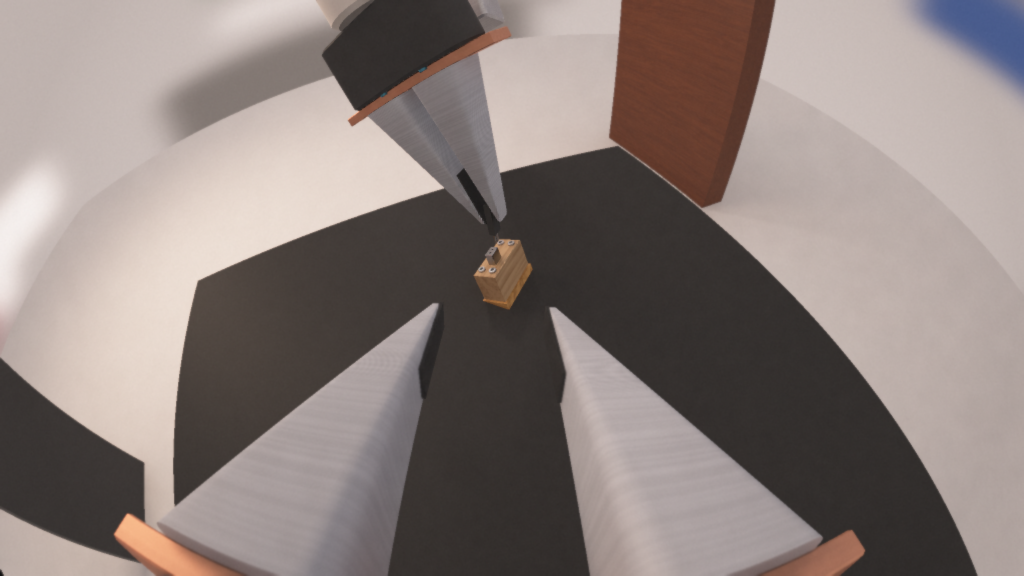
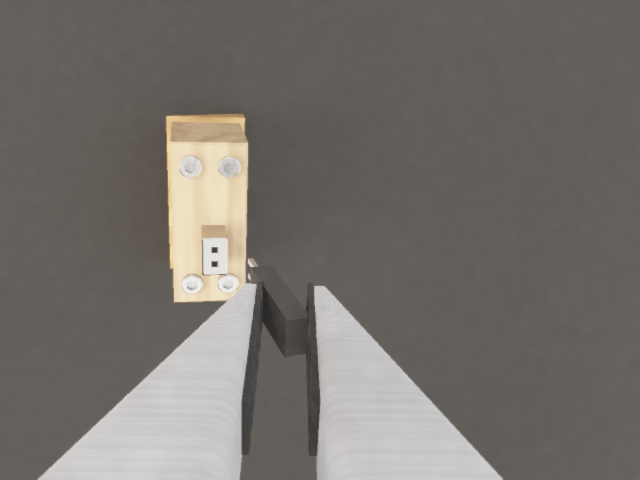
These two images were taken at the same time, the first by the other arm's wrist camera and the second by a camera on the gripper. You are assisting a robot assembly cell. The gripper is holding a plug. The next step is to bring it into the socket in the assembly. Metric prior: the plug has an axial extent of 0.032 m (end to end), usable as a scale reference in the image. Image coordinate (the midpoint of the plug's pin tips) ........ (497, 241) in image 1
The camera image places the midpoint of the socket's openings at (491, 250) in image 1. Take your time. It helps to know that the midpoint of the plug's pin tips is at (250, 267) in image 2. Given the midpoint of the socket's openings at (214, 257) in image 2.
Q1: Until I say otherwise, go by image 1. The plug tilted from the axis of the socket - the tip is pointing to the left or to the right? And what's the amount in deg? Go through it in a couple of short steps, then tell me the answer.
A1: Tip at (497, 241)
20 mm back along its center line: (492, 217)
If it were straight, that would be at (487, 217)
The difference has a component of 4.2 px to the right
At about 1.57 px/mm, that's 4.2 / 1.57 = 2.7 mm
Its tail end leans asin(2.7 / 20) = 8° that way, so its tip points to the left
Final answer: 8° left

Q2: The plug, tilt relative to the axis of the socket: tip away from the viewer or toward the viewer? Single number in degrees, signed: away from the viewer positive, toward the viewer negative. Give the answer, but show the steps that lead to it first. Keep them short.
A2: If it were straight, the plug would be seen about 58° from end-on
It's seen about 52° from end-on
Its tail end leans 58 - 52 = 6° toward the viewer, so its tip points away from the viewer
Final answer: 6

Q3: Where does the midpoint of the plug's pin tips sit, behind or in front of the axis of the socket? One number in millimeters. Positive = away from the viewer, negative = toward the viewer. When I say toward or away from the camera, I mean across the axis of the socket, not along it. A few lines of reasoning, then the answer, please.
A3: Image 1: tip at (497, 241), socket at (491, 250)
Image 2: tip at (250, 267), socket at (214, 257)
Let g be the gap along the axis, d the offset away from image 1's camera, and s the offset to the right in image 1
s ≈ 6.1 mm
In image 1 it looks 4.1 mm out along the axis: 0.84 g + 0.55 d - 0.01 s = 4.1
In image 2 it looks 3.2 mm out along the axis: 0.4 g - 0.76 d - 0.52 s = 3.2
Solving: g = 7.8 mm, d = -4.3 mm
Final answer: -4.3
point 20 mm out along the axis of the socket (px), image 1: (481, 227)
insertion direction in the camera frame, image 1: [0.28, 0.73, 0.62]
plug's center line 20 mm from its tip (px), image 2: (277, 308)
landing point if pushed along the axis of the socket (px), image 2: (247, 254)
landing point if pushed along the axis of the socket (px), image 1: (500, 250)
